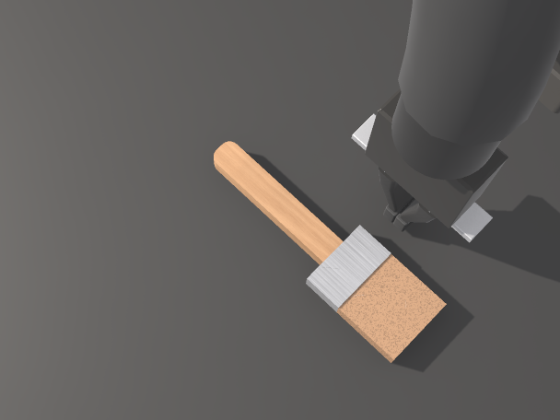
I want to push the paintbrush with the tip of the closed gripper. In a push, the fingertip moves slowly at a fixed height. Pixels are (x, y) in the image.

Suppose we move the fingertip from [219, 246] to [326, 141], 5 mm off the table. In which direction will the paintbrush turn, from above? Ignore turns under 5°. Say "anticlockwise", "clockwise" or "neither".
clockwise
